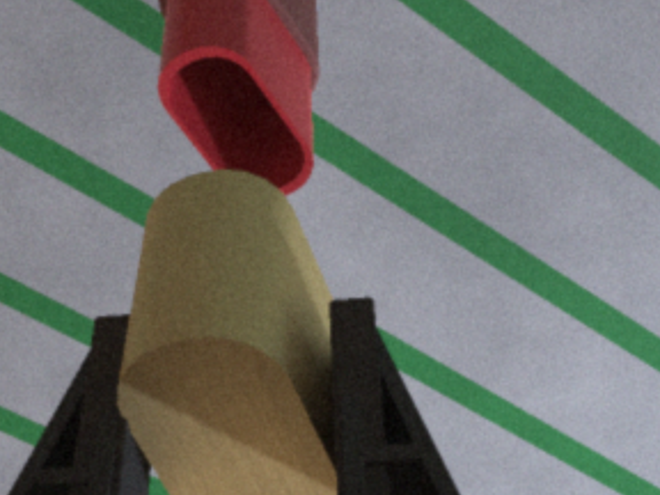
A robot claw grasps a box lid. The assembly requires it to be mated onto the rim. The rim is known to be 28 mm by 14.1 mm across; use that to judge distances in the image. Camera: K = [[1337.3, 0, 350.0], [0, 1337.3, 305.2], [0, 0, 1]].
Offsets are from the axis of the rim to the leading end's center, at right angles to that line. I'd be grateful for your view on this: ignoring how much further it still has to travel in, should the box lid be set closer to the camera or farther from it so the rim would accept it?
closer
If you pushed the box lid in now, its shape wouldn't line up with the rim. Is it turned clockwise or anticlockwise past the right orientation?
It's turned clockwise past it.
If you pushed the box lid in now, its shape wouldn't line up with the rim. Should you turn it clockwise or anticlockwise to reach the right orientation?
Turn it anticlockwise.
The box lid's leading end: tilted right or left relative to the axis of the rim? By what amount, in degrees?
right, 1.5°
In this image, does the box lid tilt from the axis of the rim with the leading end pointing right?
yes
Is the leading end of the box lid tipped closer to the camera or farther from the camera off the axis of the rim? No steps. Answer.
farther
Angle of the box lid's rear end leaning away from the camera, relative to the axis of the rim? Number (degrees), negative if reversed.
-3.0
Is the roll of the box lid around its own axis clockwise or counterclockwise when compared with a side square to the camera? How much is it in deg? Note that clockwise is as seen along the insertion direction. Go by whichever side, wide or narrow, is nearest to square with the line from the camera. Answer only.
counterclockwise, 24.2°
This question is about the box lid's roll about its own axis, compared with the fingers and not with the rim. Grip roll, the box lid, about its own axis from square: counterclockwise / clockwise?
counterclockwise
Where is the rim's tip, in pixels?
(237, 127)
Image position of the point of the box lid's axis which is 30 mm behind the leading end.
(232, 443)
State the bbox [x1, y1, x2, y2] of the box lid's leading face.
[146, 168, 335, 367]
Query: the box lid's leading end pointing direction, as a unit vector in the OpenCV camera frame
[-0.02, -0.64, 0.77]
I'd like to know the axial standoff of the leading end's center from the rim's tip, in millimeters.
28.5 mm
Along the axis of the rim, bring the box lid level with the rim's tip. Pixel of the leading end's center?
(247, 142)
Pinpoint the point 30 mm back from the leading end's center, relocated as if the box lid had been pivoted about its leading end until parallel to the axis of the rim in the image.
(239, 453)
